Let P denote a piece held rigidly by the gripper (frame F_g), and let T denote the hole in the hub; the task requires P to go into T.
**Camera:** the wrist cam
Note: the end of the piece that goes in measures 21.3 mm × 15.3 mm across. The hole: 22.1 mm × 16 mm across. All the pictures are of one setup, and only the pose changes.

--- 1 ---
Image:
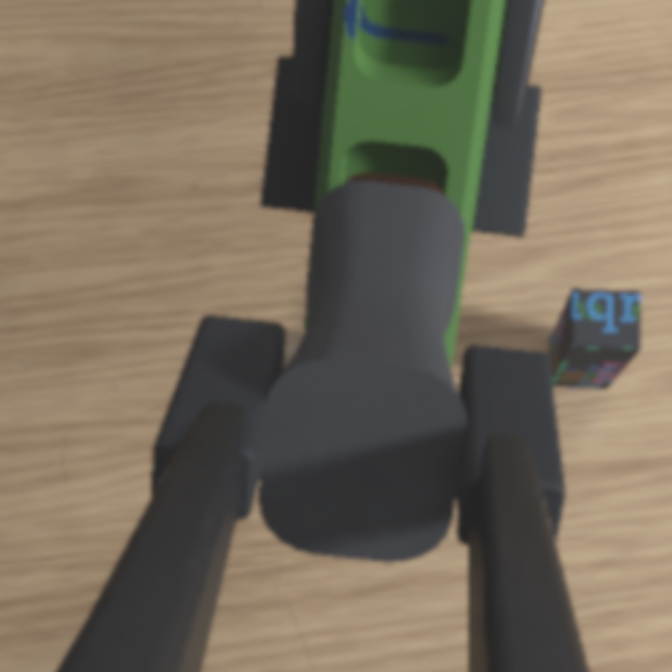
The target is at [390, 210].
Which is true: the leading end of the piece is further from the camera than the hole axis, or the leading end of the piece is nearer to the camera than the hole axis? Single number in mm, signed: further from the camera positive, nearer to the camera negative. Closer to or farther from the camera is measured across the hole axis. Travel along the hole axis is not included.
0.0

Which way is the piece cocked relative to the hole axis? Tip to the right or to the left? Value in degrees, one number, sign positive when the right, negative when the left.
0

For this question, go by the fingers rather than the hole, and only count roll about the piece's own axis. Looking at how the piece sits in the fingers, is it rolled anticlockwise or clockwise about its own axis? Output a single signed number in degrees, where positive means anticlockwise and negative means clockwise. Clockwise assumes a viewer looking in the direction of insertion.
0
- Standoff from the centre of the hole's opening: 10.3 mm

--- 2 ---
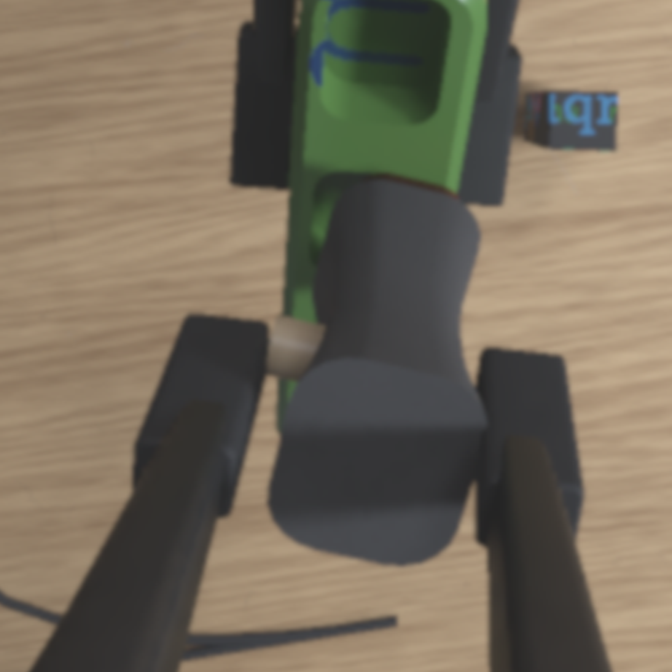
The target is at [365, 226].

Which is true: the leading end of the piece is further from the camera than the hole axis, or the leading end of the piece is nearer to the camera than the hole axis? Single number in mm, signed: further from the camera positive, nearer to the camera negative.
-1.3

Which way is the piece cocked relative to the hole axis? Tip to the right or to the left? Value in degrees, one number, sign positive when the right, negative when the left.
2

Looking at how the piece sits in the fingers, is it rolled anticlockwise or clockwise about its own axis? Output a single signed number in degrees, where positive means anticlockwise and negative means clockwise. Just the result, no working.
-7
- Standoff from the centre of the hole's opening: 4.0 mm

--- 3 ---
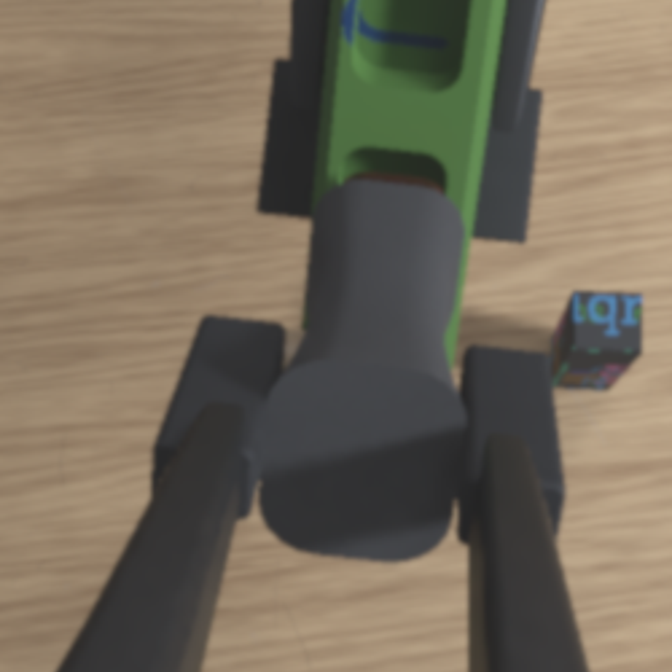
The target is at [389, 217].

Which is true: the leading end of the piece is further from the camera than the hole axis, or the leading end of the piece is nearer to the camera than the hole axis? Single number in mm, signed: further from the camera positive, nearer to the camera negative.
0.3

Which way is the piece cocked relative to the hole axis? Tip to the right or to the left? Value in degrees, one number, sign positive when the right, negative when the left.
0

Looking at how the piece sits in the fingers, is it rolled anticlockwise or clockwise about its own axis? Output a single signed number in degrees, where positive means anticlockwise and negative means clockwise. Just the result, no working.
0
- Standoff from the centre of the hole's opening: 6.6 mm

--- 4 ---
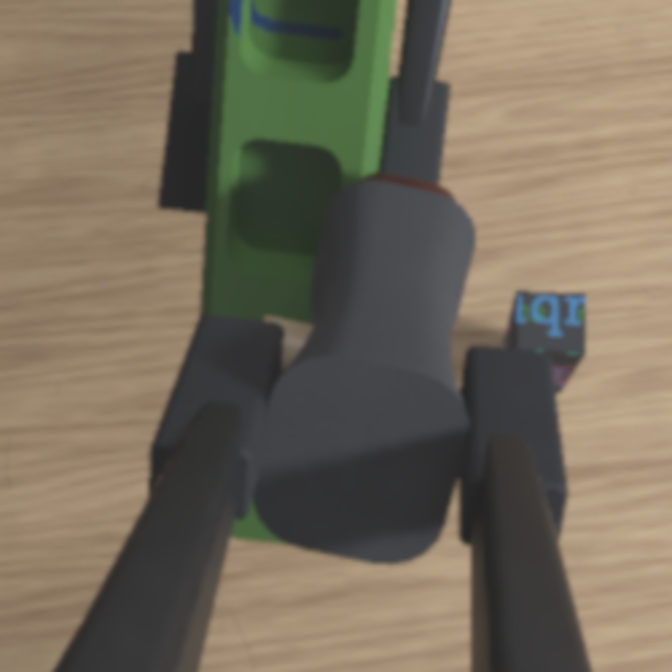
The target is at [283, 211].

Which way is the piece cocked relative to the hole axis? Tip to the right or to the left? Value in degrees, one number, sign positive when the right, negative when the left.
2

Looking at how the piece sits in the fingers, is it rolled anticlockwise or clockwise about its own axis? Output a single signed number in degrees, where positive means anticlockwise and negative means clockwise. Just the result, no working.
-5
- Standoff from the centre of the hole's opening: 3.0 mm

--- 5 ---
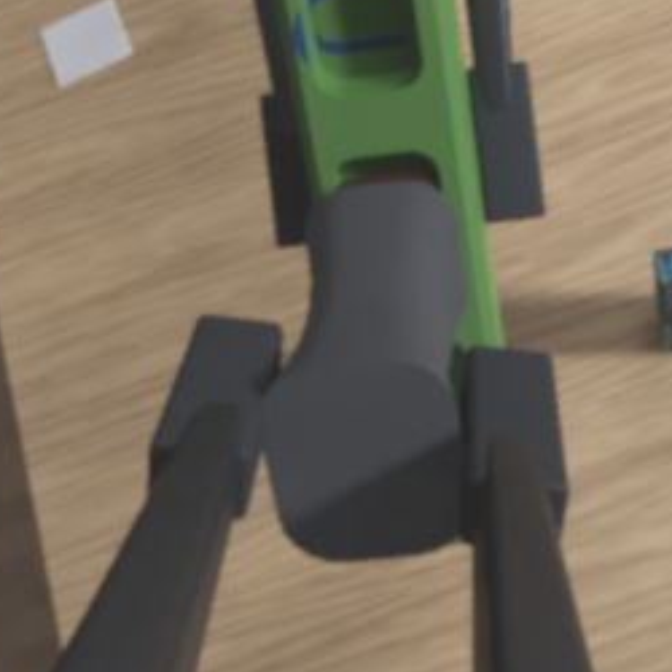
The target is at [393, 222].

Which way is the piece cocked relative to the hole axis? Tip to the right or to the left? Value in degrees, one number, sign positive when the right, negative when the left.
0

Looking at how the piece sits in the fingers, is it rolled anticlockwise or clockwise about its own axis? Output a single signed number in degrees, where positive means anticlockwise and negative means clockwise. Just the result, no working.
15
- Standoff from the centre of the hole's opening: 5.9 mm

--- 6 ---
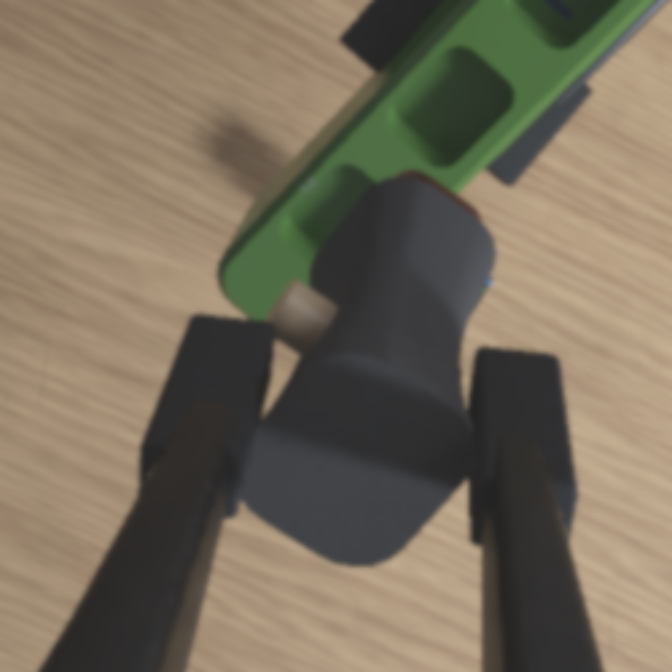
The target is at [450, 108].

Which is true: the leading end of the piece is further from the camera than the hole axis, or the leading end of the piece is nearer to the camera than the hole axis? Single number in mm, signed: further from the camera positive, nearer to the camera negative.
2.1

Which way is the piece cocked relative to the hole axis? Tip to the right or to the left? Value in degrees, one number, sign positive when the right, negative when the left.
-1

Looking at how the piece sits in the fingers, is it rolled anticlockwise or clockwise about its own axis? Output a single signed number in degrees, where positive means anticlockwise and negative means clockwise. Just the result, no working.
-29
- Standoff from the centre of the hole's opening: 50.9 mm

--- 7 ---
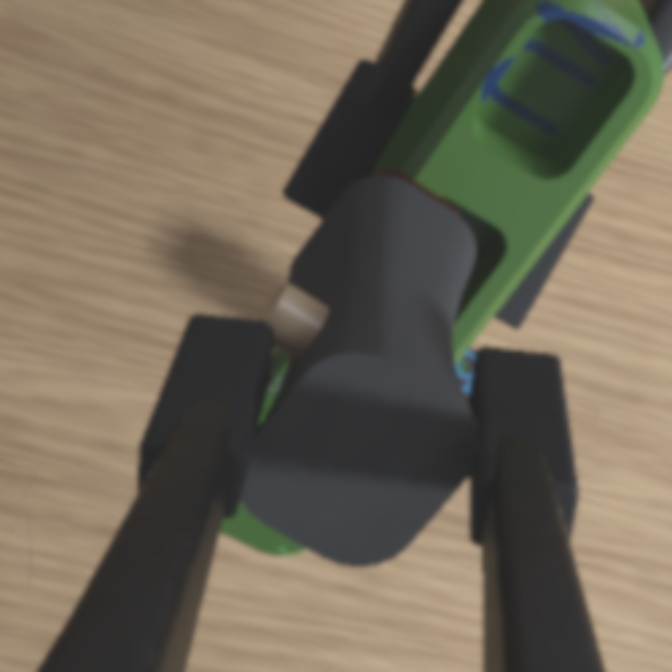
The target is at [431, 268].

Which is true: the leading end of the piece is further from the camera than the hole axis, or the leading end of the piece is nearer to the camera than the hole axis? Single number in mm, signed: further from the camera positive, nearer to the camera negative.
-4.5

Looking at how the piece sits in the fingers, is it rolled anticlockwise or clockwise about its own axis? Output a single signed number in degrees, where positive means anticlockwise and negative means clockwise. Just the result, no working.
-29
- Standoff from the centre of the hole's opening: 0.5 mm

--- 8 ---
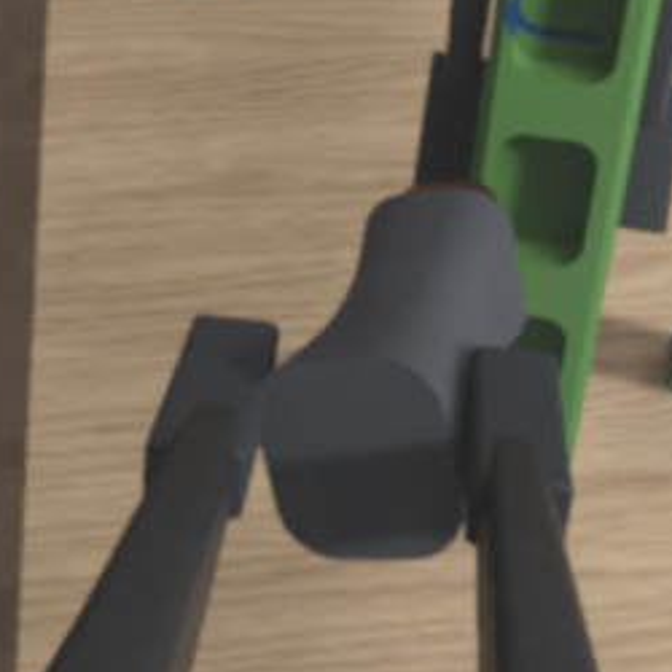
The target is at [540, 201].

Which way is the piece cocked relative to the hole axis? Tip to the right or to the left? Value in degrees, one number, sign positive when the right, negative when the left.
6

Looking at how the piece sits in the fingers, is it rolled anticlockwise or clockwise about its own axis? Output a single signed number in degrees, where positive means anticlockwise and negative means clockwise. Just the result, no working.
17
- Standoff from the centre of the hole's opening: 20.4 mm
